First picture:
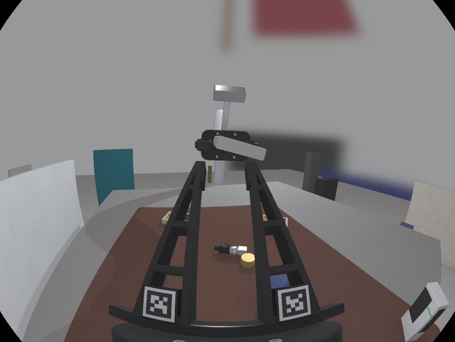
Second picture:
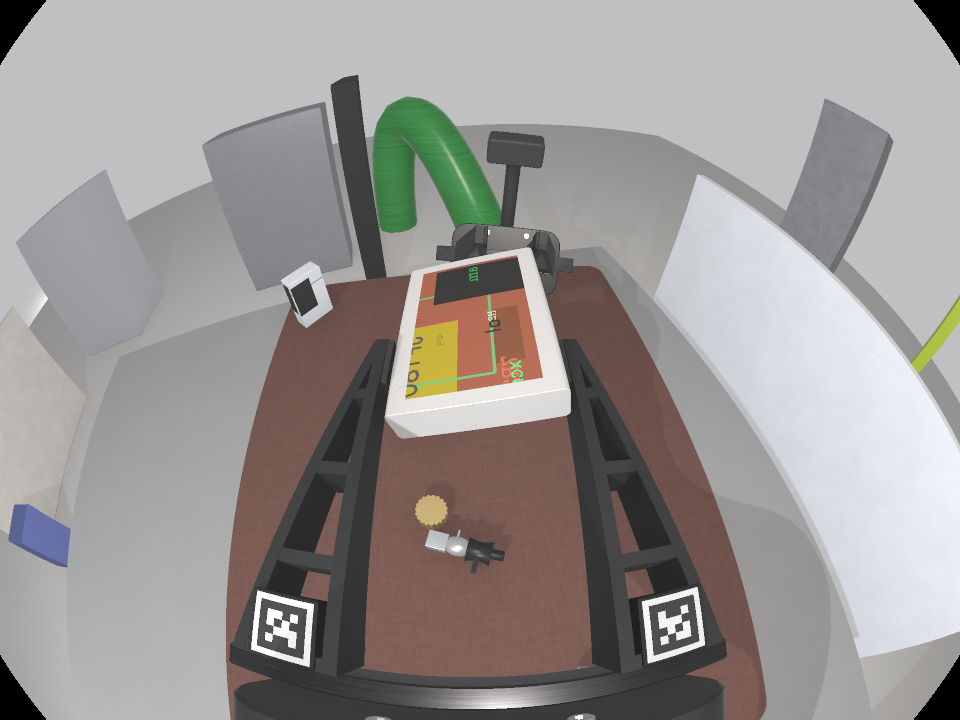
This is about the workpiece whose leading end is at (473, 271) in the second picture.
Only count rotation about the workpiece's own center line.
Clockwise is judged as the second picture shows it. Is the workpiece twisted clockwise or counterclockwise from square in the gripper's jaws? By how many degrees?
Counterclockwise, 13 deg

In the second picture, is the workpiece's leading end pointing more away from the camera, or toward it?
Away
